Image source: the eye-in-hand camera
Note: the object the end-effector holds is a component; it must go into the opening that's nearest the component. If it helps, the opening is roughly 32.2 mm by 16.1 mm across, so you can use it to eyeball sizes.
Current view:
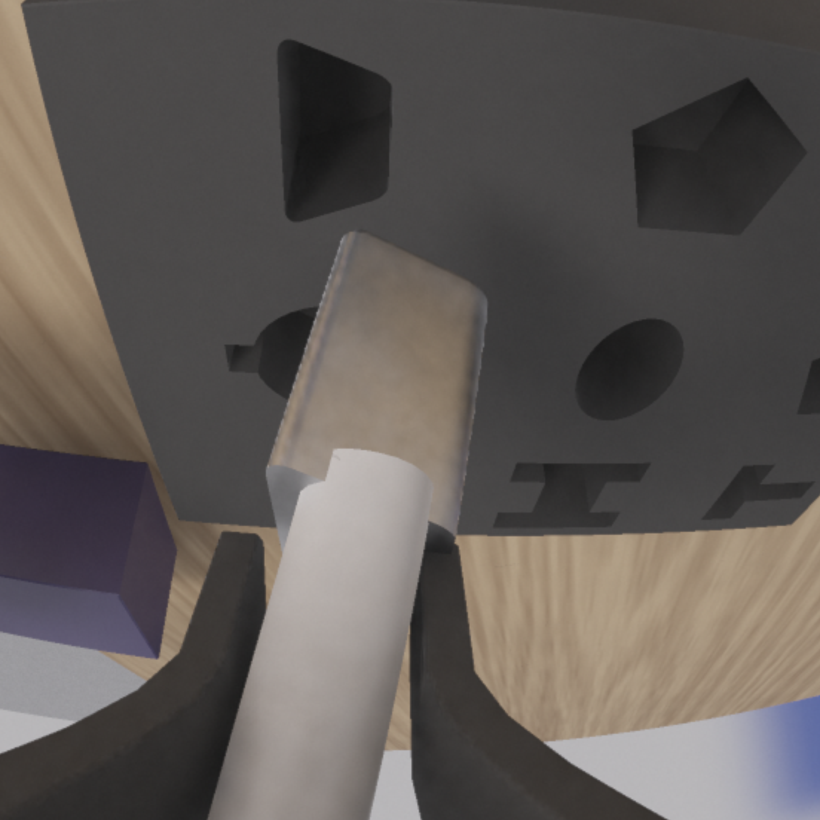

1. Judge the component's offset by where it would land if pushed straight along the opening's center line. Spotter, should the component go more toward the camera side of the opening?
Yes
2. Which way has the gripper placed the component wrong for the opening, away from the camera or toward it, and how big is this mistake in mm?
Away from the camera, 4 mm.
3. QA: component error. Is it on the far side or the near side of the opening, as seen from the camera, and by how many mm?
Far side, 4 mm
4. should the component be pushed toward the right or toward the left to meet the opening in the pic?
toward the left
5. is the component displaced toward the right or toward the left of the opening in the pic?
toward the right
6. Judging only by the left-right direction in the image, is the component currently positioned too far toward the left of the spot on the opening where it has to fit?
No
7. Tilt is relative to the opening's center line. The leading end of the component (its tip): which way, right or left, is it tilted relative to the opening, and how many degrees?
Right, 10°
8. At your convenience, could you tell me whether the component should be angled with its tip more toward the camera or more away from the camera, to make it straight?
Away
